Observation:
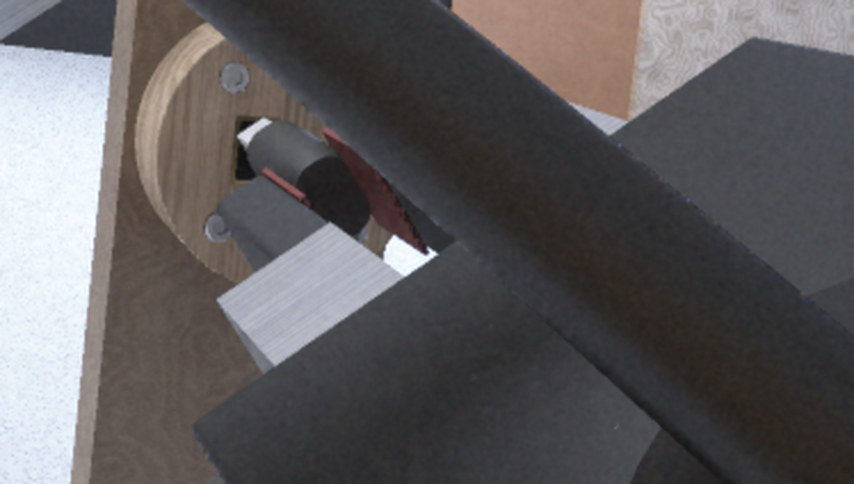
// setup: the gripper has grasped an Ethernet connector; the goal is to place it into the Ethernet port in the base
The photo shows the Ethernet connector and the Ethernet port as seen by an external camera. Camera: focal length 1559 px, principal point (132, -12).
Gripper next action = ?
Twist the Ethernet connector 38 degrees clockwise, as seen from its back end. Move the Ethernet connector 1 mm toward the bottom of the picture. Then slide it straight in.
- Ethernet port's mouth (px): (254, 151)
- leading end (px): (264, 149)
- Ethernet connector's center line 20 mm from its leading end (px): (293, 170)
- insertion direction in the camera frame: [-0.19, -0.08, 0.98]
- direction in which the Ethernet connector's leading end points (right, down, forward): [-0.19, -0.09, 0.98]
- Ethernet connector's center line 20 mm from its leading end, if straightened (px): (293, 169)
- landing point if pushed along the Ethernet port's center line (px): (255, 143)
